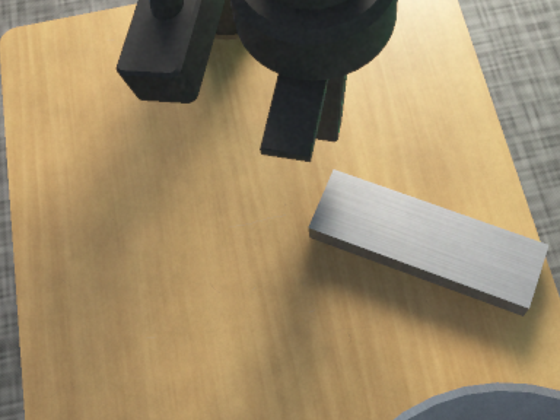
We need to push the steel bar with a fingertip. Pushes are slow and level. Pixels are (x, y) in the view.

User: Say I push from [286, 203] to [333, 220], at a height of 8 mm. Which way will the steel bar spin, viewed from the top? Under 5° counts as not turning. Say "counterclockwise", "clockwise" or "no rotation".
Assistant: no rotation
